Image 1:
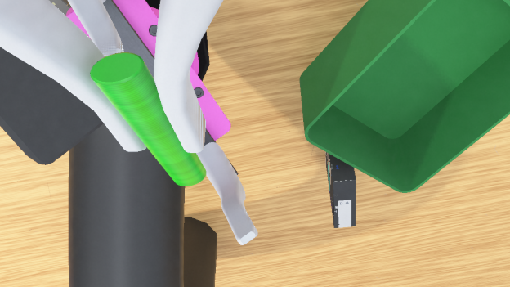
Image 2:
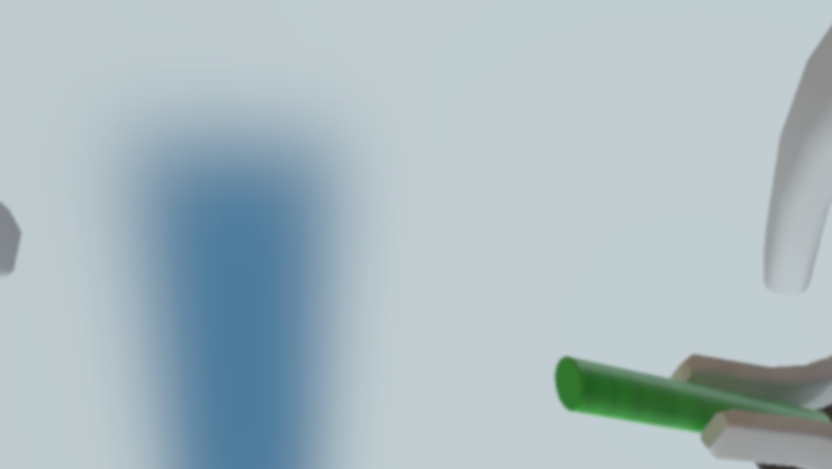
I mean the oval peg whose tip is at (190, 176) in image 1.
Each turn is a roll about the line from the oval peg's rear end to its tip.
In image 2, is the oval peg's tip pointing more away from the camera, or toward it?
Toward
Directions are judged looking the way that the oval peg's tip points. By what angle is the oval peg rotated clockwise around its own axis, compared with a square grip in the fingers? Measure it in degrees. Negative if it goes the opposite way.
-17
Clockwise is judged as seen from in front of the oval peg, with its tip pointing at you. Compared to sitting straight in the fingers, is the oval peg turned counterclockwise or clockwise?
Clockwise
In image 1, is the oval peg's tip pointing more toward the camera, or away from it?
Away
